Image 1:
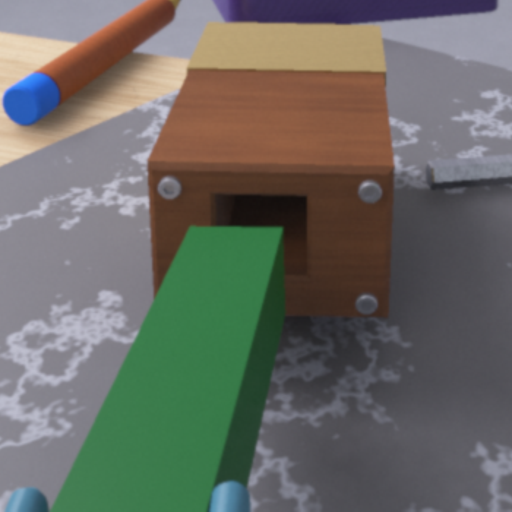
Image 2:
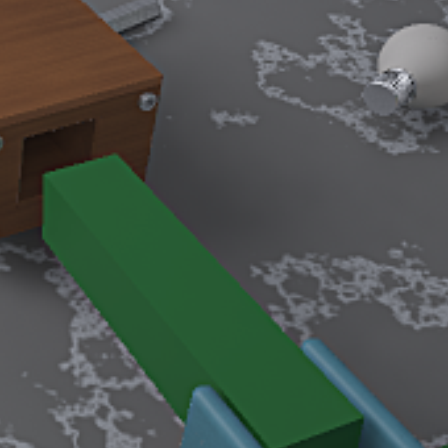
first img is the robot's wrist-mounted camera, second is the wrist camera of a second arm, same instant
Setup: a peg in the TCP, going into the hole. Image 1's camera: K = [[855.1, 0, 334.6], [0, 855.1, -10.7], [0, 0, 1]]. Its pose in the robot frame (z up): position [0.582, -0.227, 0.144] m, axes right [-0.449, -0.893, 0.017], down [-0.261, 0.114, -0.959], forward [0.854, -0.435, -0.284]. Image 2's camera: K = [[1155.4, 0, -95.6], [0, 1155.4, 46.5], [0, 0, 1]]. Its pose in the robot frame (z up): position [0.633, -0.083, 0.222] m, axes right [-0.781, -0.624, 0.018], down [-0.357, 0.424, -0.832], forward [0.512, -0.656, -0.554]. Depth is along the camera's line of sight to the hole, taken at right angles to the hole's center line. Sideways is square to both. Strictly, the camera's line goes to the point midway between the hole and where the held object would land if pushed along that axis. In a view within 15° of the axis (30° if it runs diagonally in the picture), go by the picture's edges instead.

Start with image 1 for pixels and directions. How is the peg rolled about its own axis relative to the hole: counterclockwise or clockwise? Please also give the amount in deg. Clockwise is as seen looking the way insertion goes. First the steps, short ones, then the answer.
Across its tip, its midline runs from (192, 268) to (284, 270)
Matched to the hole, that would run from (192, 267) to (284, 272)
So it's rolled about 2° counterclockwise
Answer: 2 degrees counterclockwise
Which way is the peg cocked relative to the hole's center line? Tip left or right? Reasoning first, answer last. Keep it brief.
Tip at (238, 269)
50 mm back along its center line: (180, 438)
If it were straight, that would be at (200, 459)
The difference has a component of 23.4 px left
At about 6.39 px/mm, that's 23.4 / 6.39 = 3.7 mm
Its back end leans asin(3.7 / 50) = 4° that way, so its tip points right
Answer: Right
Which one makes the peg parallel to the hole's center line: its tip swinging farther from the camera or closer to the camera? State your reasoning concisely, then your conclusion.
If it were straight, the peg would be seen about 35° from end-on
It's seen about 32° from end-on
Its back end leans 35 - 32 = 3° closer to the camera, so its tip points farther from the camera
Answer: Closer
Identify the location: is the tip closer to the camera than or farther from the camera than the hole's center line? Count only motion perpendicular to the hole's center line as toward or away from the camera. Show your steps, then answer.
Image 1: tip at (238, 269), hole at (261, 237)
Image 2: tip at (79, 196), hole at (58, 162)
Let g be the gap along the axis, d the offset away from image 1's camera, and s the offset to the right in image 1
s ≈ -3.8 mm
In image 1 it looks 7.1 mm out along the axis: 0.55 g + 0.84 d + 0.01 s = 7.1
In image 2 it looks 9.5 mm out along the axis: 0.77 g + 0.45 d + 0.45 s = 9.5
Solving: g = 15.5 mm, d = -1.7 mm
Answer: Closer
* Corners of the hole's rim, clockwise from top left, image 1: (214, 196), (307, 198), (306, 278), (216, 276)
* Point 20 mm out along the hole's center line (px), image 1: (252, 291)
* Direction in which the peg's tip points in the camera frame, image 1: [0.07, -0.21, 0.98]
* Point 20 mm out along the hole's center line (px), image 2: (100, 210)
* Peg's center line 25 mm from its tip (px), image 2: (131, 257)
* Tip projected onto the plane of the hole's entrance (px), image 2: (47, 159)
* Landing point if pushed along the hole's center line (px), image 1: (246, 229)
